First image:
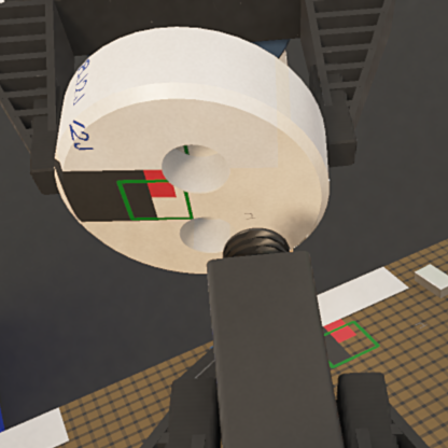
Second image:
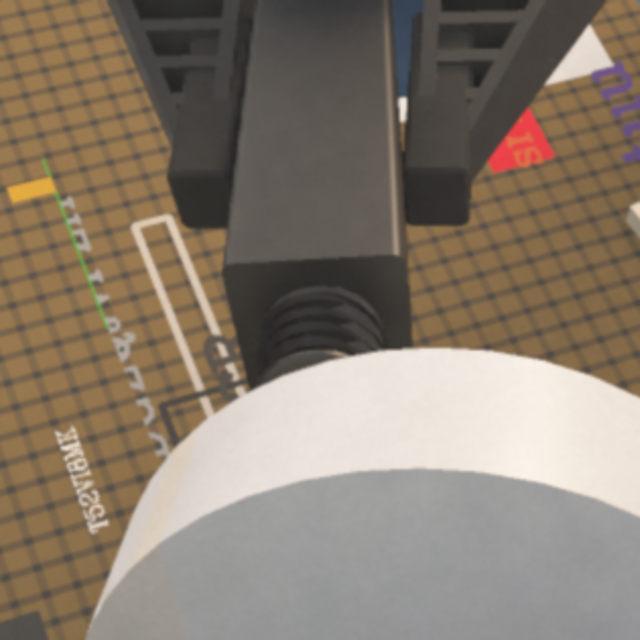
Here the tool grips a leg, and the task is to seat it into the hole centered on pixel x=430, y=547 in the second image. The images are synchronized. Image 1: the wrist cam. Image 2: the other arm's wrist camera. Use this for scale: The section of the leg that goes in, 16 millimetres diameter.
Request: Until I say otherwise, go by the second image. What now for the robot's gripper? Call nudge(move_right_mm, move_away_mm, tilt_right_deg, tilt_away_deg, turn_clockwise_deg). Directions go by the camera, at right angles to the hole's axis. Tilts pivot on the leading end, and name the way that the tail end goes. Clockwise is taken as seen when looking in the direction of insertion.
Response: nudge(14.2, -2.9, 8, 10, 0)
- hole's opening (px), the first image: (196, 170)
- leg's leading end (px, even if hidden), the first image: (255, 252)
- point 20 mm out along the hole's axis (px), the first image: (193, 236)
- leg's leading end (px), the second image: (322, 407)
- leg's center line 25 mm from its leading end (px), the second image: (325, 266)
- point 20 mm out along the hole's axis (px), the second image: (442, 434)
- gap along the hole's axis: 25.0 mm
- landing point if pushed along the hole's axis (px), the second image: (290, 543)
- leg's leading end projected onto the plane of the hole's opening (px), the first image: (254, 168)
